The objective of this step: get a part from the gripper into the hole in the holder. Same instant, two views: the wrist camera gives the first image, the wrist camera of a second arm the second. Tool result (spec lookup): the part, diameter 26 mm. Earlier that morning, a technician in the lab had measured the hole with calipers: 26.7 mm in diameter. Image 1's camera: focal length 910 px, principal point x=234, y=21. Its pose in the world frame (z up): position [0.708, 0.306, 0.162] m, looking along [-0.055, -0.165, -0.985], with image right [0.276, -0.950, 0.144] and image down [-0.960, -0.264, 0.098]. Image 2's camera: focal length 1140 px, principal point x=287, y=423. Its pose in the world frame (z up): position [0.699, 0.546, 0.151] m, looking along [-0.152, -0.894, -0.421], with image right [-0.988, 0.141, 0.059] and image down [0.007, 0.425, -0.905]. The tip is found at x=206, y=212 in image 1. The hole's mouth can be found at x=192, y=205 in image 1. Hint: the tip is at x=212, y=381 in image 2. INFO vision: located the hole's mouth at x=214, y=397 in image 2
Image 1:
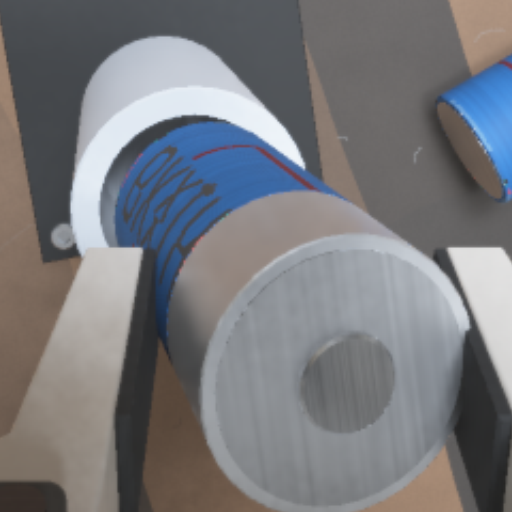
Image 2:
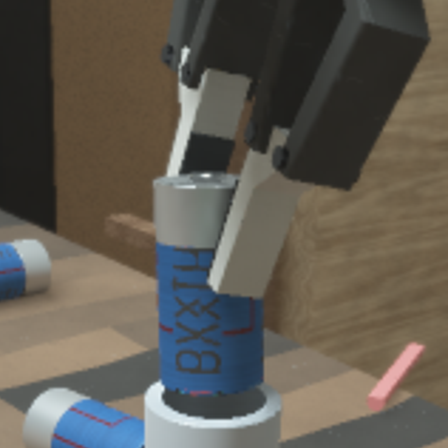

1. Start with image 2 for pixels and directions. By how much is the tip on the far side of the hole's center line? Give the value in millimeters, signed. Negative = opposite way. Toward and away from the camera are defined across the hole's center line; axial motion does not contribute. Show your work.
Image 2: tip at x=212, y=381, hole at x=214, y=397
Image 1: tip at x=206, y=212, hole at x=192, y=205
Let g be the gap along the axis, d the offset away from image 2's camera, and s the offset to the right in image 2
s ≈ -0.6 mm
In image 2 it looks 3.9 mm out along the axis: 0.92 g + 0.4 d = 3.9
In image 1 it looks 1.5 mm across the axis (right is positive): 0.78 d - 0.63 s = 1.5
Solving: g = 3.6 mm, d = 1.4 mm
=> 1.4
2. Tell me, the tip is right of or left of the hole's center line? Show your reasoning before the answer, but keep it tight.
Tip at x=212, y=381, hole at x=214, y=397
Gap along the axis ≈ 3.7 mm
Pushed straight in, it lands at x=211, y=394
Its miss has a component of 2.5 px left
Scale that way ≈ 3.95 px/mm
Offset = 2.5 / 3.95 = 0.6 mm
=> Left
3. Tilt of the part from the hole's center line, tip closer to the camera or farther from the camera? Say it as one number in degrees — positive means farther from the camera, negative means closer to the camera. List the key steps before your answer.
If it were straight, the part would be seen about 67° from end-on
It's seen about 74° from end-on
Its tail end leans 74 - 67 = 7° farther from the camera, so its tip points closer to the camera
=> -7
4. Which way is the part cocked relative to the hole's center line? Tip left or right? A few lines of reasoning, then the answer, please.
Tip at x=212, y=381
50 mm back along its center line: x=208, y=179
If it were straight, that would be at x=218, y=183
The difference has a component of 10.9 px left
At about 4.23 px/mm, that's 10.9 / 4.23 = 2.6 mm
Its tail end leans asin(2.6 / 50) = 3° that way, so its tip points right
=> Right
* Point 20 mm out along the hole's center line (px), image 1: x=208, y=254
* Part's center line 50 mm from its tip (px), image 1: x=344, y=379
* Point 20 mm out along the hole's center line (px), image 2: x=216, y=322
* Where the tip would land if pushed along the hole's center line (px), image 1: x=203, y=204
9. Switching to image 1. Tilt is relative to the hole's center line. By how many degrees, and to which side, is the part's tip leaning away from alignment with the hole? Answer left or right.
7 degrees, left
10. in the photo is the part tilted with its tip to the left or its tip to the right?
left
